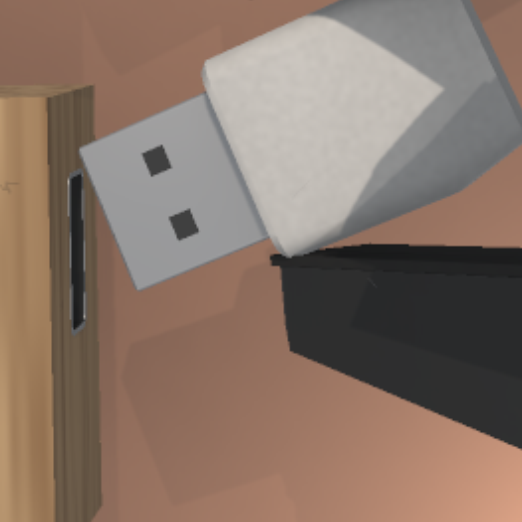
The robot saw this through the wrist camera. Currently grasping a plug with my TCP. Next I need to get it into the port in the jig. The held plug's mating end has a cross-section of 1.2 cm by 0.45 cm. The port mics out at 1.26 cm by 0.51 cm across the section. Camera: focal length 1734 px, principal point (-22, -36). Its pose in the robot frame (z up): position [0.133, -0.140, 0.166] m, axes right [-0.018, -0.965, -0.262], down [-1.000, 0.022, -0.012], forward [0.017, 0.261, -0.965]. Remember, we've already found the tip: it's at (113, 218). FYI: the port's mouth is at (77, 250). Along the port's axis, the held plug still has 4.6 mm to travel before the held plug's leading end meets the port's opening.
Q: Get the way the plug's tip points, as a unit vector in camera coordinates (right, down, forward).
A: [-0.85, 0.42, 0.31]

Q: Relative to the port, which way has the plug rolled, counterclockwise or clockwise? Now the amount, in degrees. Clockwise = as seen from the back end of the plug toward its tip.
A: 4° clockwise

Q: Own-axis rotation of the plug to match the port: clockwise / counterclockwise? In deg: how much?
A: 4° counterclockwise

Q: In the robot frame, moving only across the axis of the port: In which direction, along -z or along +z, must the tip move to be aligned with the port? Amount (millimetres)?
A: 7 mm -z

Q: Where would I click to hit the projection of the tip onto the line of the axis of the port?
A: (130, 252)

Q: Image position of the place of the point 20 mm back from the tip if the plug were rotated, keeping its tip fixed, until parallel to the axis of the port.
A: (373, 222)

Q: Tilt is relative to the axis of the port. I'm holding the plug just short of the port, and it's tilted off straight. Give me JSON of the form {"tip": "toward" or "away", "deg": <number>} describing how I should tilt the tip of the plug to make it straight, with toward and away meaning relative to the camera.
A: {"tip": "toward", "deg": 9}

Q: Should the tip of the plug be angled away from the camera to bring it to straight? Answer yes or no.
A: no

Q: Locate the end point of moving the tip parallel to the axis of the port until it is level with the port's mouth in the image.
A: (57, 217)

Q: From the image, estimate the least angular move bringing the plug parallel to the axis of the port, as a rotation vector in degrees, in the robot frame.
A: [5, 0, -24]

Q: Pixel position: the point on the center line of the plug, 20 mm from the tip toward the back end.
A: (346, 118)

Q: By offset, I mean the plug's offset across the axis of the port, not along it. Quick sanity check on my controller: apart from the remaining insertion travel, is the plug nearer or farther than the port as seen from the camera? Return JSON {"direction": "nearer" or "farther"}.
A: {"direction": "nearer"}

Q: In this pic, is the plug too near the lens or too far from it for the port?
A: Too near

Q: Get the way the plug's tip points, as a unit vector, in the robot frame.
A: [-0.40, 0.91, -0.08]

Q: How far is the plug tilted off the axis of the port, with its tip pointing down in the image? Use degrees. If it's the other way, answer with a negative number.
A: 23

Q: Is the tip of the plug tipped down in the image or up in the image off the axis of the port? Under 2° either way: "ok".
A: Down

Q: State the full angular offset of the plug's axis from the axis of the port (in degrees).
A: 24
